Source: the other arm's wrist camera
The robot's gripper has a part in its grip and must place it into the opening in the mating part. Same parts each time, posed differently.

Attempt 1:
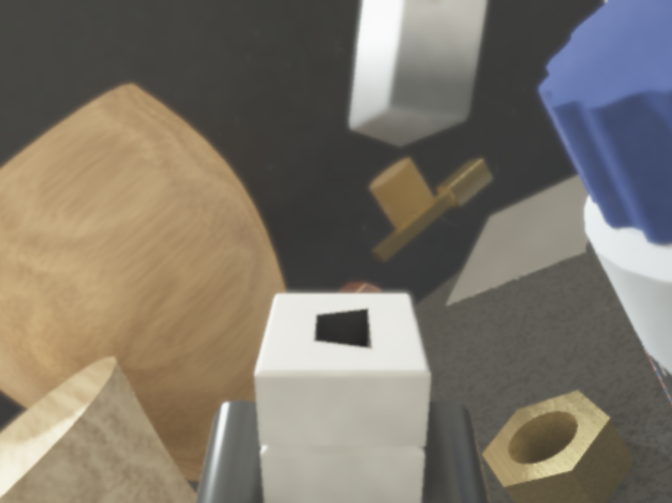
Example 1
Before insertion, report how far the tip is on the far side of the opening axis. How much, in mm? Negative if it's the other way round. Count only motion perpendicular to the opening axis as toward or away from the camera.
-10
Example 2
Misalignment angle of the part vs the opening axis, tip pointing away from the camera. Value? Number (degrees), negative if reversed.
-20
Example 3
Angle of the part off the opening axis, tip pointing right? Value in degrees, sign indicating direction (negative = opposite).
-7
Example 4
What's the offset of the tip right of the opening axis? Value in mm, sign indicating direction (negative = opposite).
4
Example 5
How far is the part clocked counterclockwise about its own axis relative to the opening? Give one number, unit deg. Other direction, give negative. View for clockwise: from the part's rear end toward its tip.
20
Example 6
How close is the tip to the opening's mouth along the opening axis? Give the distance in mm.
19 mm

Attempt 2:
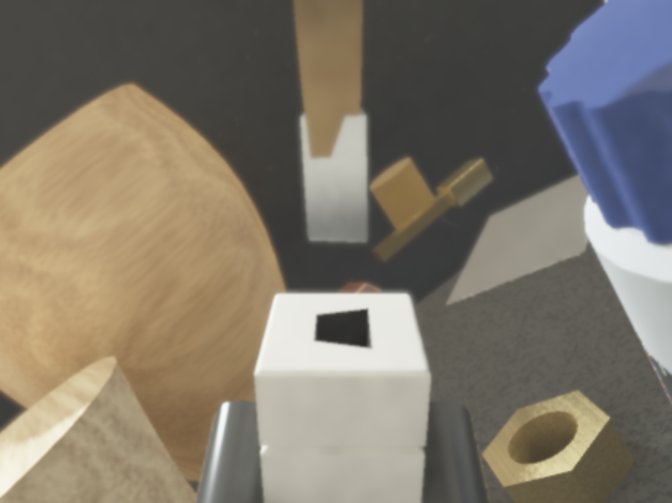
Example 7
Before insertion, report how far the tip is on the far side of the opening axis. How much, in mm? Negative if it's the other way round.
-1
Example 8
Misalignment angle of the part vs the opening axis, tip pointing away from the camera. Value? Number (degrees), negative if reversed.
-2
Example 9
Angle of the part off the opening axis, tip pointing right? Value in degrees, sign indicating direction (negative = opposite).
2
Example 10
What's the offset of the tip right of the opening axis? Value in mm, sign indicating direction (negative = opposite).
0
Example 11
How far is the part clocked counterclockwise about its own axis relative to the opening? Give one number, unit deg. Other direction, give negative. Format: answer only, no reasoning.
0
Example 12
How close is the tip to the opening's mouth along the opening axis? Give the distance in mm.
10 mm

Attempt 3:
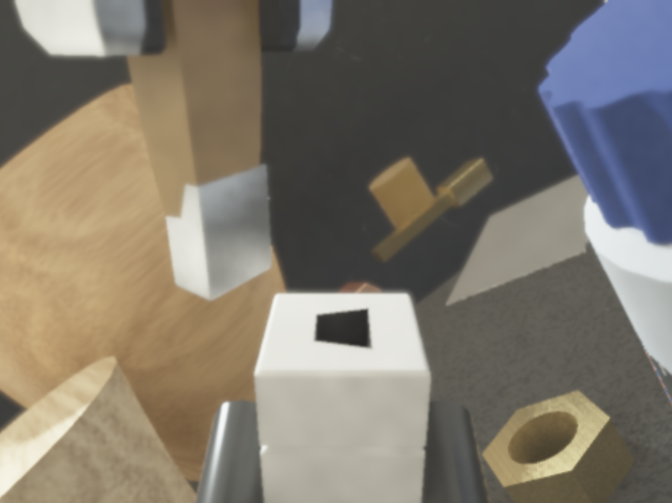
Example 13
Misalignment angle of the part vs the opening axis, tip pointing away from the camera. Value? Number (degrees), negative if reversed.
2
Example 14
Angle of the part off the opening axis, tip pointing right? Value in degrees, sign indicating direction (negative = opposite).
0
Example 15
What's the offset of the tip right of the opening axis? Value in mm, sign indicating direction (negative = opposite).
-12
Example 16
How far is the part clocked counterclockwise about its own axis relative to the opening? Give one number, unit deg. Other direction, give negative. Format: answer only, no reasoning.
-27
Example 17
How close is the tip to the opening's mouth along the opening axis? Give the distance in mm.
5 mm
